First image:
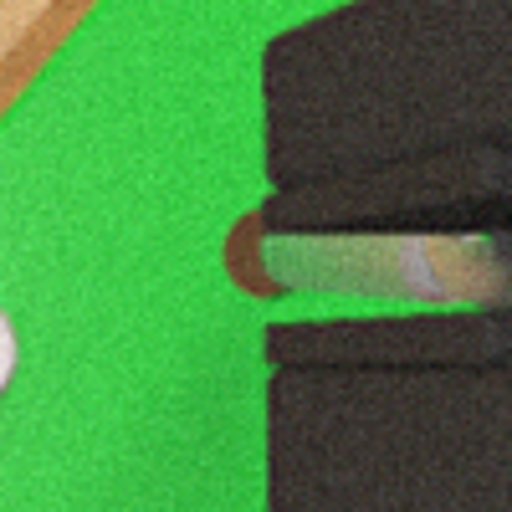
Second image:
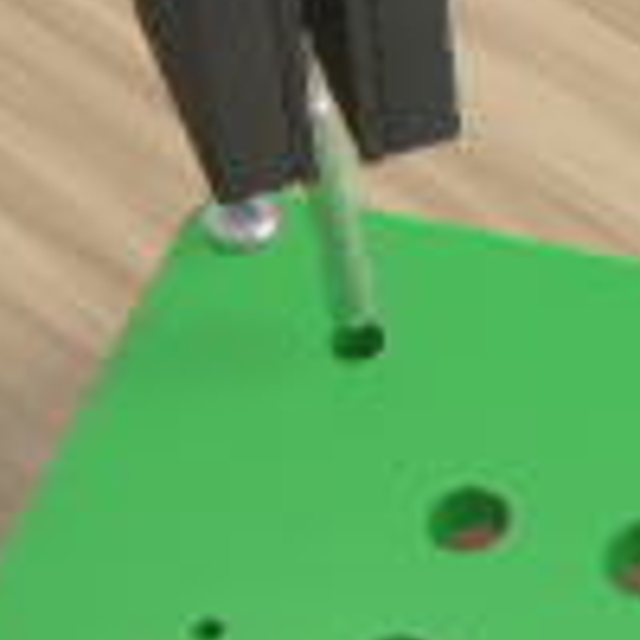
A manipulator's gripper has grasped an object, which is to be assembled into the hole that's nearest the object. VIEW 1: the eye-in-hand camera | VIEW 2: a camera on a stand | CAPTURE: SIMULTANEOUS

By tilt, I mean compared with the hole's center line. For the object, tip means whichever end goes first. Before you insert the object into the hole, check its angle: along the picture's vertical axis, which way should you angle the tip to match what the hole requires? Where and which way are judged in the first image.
Down
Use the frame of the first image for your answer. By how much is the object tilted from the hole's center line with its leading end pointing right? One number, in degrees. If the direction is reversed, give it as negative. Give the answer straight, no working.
-1.3
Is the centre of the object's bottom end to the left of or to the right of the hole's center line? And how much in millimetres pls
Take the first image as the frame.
right, 1 mm
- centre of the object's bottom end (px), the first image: [295, 251]
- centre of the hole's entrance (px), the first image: [269, 253]
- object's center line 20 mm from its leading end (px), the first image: [402, 257]
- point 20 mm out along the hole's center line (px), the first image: [360, 243]
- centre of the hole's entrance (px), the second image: [355, 341]
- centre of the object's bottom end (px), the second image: [353, 315]
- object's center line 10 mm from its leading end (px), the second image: [335, 236]
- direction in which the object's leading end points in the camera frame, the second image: [0.02, 0.69, 0.72]
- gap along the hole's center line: 4 mm
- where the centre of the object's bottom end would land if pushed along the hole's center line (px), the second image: [358, 345]
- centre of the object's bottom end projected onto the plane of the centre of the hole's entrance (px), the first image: [280, 252]
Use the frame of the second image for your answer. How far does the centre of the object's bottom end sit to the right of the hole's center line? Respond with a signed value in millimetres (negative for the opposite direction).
0
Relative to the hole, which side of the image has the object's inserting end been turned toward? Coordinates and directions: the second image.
Right
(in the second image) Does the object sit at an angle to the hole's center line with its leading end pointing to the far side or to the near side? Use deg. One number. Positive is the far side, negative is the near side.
1.7
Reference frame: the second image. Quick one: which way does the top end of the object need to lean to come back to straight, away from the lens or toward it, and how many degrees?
Away from the lens, 1.7°
